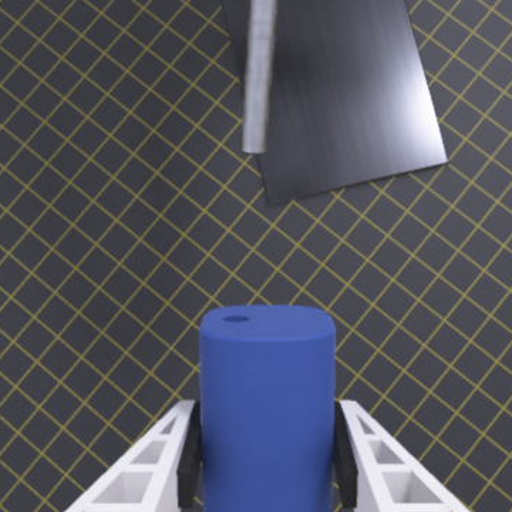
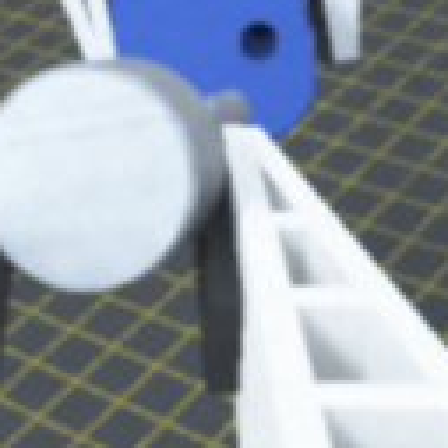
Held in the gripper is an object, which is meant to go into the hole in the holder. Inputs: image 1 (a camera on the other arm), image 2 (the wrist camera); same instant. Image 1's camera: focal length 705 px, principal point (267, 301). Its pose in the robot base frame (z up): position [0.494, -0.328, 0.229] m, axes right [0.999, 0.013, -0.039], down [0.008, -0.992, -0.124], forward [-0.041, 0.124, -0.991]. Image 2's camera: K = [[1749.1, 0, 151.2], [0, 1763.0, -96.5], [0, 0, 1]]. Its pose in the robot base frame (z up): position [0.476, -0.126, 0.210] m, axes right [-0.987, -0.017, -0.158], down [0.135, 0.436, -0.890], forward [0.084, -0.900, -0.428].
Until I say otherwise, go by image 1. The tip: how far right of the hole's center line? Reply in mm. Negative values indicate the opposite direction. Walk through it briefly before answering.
Tip at (252, 152), hole at (236, 318)
Gap along the axis ≈ 30.1 mm
Pushed straight in, it lands at (253, 317)
Its miss has a component of 17.2 px right
Scale that way ≈ 5.39 px/mm
Offset = 17.2 / 5.39 = 3.2 mm
Answer: 3.2
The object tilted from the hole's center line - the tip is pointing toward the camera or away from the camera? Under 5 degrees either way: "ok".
away
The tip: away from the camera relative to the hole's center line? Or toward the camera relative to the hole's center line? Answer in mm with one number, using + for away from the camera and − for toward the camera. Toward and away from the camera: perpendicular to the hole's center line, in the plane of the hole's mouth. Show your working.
Tip at (252, 152), hole at (236, 318)
Gap along the axis ≈ 30.1 mm
Pushed straight in, it lands at (253, 317)
Its miss has a component of 1.0 px away from the camera
Scale that way ≈ 1.21 px/mm
Offset = 1.0 / 1.21 = 0.8 mm
Answer: 0.8
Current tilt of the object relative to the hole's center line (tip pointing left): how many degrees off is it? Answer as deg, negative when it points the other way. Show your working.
Tip at (252, 152)
20 mm back along its center line: (261, 32)
If it were straight, that would be at (252, 33)
The difference has a component of 8.8 px right
At about 5.91 px/mm, that's 8.8 / 5.91 = 1.5 mm
Its back end leans asin(1.5 / 20) = 4° that way, so its tip points left
Answer: 4
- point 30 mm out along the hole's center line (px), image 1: (234, 153)
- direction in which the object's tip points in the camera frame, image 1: [-0.08, 0.92, 0.39]
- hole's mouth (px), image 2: (259, 41)
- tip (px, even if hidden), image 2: (229, 112)
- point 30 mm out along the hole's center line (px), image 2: (257, 98)
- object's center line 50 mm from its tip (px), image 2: (143, 152)
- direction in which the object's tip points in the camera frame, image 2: [0.18, 0.05, 0.98]
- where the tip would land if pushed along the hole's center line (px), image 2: (235, 53)
